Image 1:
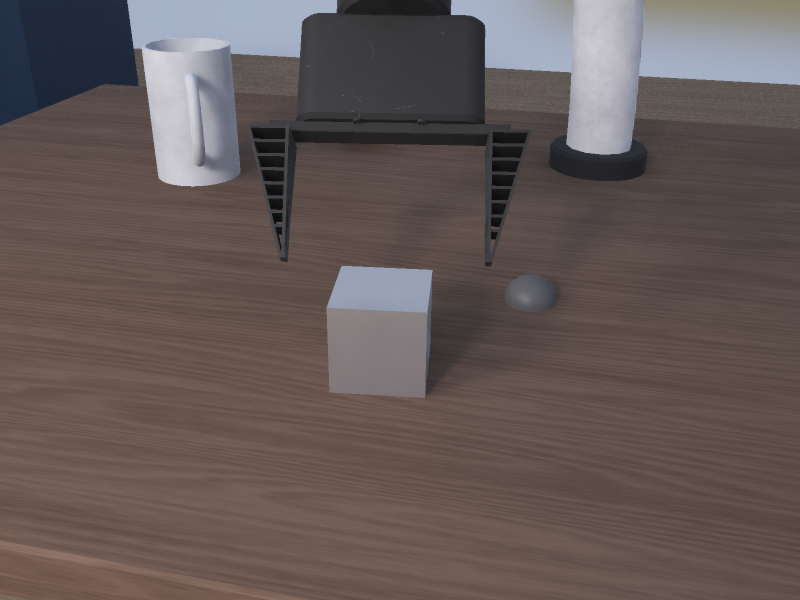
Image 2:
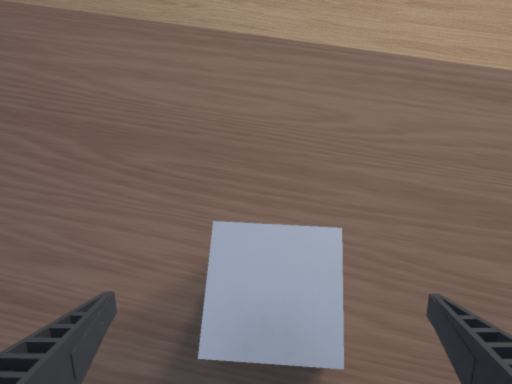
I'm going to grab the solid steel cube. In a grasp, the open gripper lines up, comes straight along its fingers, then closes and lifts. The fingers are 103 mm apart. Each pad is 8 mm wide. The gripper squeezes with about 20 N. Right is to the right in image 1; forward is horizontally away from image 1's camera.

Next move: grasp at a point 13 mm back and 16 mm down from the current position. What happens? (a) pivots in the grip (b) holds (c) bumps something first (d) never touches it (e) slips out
b
